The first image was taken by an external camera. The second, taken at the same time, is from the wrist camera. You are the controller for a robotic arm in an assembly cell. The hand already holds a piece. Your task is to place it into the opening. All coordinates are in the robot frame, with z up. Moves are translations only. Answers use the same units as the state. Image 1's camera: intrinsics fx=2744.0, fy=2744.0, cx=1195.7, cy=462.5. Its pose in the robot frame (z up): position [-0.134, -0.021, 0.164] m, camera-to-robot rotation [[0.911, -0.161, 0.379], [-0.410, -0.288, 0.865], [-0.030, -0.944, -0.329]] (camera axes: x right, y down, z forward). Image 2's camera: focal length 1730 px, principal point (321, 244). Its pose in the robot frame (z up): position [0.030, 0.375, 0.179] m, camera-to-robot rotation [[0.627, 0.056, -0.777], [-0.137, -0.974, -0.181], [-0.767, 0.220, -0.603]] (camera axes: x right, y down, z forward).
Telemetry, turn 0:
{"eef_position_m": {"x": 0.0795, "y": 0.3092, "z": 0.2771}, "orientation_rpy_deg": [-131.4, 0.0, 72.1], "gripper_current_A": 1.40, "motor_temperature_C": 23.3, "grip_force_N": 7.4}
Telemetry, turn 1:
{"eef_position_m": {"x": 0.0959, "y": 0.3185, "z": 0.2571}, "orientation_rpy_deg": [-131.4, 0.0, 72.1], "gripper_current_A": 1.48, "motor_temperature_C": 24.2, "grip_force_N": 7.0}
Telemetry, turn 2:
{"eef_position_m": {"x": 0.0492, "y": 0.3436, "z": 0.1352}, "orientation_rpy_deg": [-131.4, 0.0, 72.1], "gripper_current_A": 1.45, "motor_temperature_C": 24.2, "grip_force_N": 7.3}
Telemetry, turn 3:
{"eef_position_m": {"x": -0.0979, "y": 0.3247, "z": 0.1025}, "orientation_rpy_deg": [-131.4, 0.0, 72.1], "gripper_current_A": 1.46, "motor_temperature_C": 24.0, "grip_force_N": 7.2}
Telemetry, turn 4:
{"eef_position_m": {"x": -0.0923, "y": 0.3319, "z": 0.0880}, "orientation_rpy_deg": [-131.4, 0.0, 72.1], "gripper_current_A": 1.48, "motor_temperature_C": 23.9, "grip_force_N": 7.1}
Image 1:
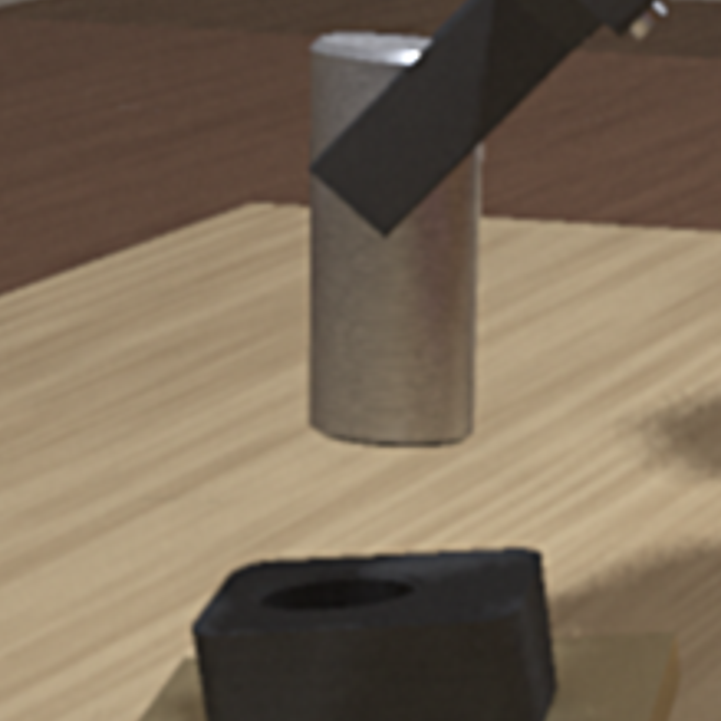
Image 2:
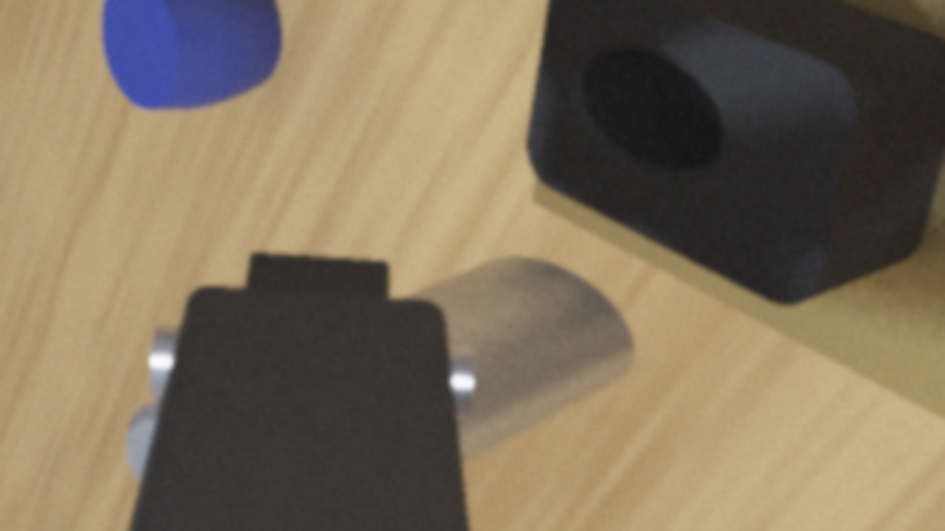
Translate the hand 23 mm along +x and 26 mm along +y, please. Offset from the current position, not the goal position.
{"x": 0.0230, "y": 0.0260, "z": 0.0000}
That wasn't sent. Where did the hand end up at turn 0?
{"x": 0.0795, "y": 0.3092, "z": 0.2771}
